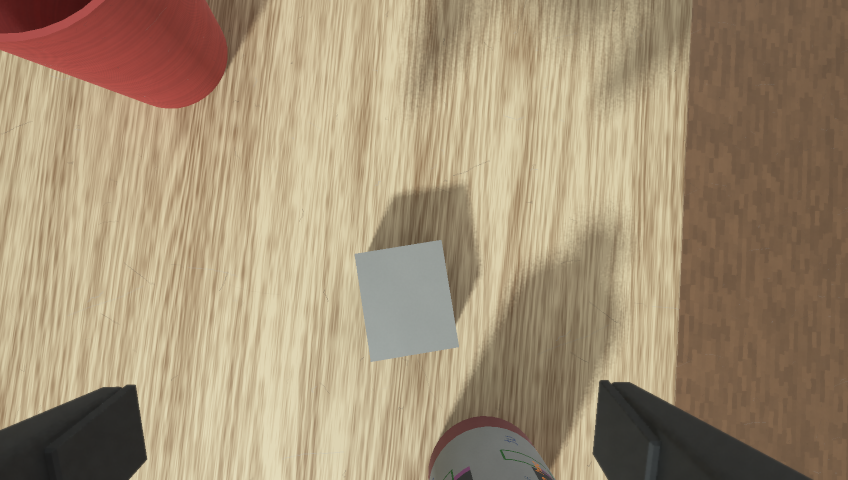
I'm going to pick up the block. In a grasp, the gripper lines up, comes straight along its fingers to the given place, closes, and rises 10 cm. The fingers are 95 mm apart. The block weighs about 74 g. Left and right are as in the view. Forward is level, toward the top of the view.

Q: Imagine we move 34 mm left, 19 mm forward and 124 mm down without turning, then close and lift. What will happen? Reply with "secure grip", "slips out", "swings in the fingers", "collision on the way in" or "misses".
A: collision on the way in

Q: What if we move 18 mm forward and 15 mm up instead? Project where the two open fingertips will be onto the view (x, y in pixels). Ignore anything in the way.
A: [90, 348] and [628, 344]

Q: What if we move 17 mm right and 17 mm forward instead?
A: [226, 339] and [670, 336]

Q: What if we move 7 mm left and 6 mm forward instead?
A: [111, 394] and [562, 389]

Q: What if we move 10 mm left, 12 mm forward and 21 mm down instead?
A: [160, 342] and [522, 339]
